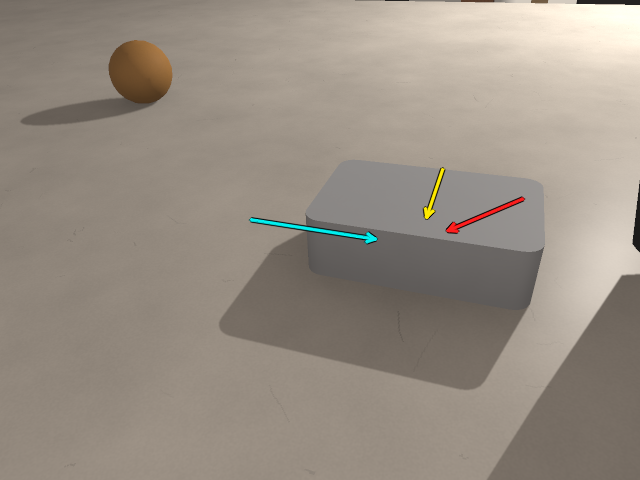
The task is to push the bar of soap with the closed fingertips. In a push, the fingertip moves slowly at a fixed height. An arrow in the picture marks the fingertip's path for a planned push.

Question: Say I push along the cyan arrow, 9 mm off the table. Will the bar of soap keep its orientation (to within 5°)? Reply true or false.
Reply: false
